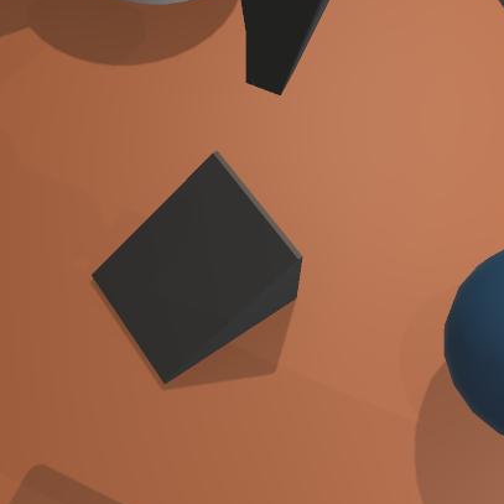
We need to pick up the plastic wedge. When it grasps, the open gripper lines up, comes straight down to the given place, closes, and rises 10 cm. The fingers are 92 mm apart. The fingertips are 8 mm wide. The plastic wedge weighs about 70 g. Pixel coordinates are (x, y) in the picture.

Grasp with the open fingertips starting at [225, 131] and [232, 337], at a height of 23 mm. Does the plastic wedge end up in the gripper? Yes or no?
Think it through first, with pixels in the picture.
Way in: clear.
The fingers overlap it by 16 mm from their tips.
They meet a corner or a slope.
That's too steep for friction to hold.
Answer: No
